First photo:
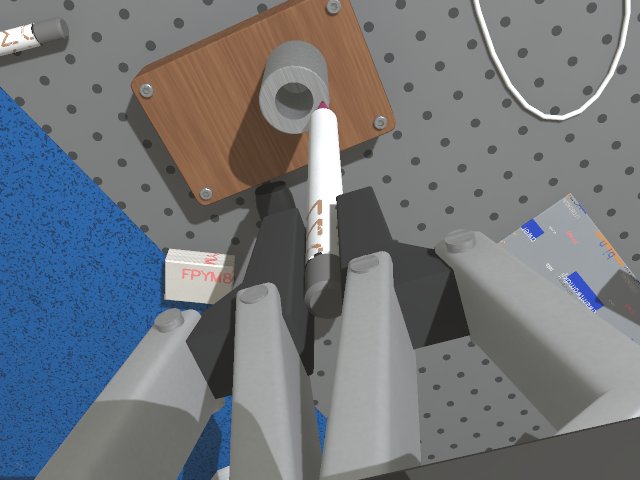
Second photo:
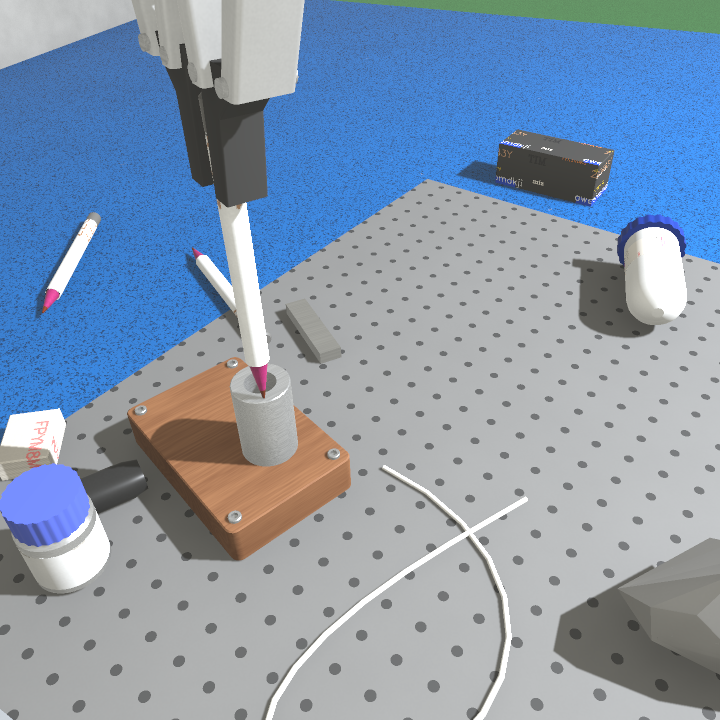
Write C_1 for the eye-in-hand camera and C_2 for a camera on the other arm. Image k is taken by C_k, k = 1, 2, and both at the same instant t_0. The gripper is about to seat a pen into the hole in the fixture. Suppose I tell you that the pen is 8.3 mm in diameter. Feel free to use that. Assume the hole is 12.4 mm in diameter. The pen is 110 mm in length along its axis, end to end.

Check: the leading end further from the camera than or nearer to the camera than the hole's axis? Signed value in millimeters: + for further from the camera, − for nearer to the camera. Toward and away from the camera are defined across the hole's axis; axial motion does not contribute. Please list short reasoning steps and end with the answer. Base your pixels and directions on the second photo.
The second photo: leading end at (263, 397), hole at (260, 382)
The first photo: leading end at (322, 102), hole at (294, 101)
Let g be the gap along the axis, d the offset away from the second photo's camera, and s the offset to the right in the second photo
s ≈ 0.5 mm
In the second photo it looks -5.9 mm out along the axis: 0.76 g + 0.65 d = -5.9
In the first photo it looks 9.1 mm across the axis (right is positive): -1.0 d - 0.01 s = 9.1
Solving: g = 0.0 mm, d = -9.1 mm
So: -9.1
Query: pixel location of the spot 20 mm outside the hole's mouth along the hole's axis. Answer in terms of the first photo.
(292, 122)
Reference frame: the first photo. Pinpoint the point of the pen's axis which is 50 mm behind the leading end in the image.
(324, 164)
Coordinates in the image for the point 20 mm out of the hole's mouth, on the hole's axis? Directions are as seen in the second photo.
(253, 340)
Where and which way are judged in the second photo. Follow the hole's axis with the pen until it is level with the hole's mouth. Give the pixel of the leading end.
(263, 398)
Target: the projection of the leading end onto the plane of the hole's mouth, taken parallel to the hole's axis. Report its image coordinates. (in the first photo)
(322, 101)
